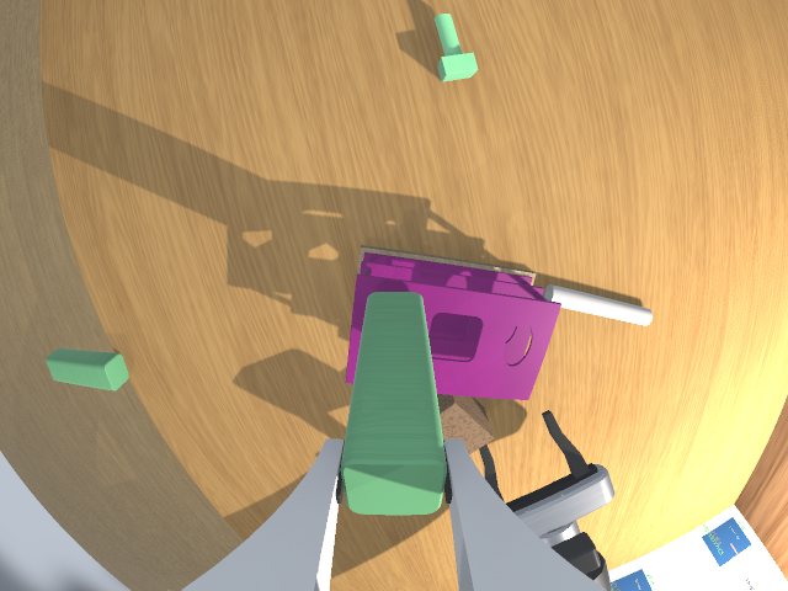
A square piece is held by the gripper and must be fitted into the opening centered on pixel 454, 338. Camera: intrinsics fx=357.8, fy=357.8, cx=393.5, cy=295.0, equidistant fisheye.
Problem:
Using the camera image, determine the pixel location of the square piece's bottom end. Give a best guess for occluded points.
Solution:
(395,316)

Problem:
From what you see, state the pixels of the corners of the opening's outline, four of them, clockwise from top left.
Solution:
(433,311), (485,317), (473,363), (424,357)

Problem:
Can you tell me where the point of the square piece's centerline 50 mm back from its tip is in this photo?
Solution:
(394,366)

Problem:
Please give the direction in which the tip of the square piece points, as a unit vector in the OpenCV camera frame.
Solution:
[0.01, -0.42, 0.91]

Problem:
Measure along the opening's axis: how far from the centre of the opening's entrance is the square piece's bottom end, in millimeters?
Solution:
3.5 mm

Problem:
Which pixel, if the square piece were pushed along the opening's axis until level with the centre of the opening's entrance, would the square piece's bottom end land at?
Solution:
(395,313)

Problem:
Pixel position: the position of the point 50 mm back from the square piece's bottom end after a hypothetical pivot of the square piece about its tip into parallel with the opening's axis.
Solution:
(395,358)

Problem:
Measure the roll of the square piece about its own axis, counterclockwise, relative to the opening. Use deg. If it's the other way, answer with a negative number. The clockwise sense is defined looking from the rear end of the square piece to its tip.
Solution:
8.1

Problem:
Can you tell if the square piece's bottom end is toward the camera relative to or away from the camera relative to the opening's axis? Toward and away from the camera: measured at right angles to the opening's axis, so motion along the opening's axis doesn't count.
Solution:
toward

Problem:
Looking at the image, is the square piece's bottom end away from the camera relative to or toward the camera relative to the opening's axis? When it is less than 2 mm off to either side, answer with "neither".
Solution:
toward

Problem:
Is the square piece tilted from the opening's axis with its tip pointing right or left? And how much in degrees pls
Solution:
right, 1.3°

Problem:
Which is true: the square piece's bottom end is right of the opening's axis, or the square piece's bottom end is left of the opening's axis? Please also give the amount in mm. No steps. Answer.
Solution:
left, 33.2 mm

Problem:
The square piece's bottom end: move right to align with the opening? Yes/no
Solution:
yes
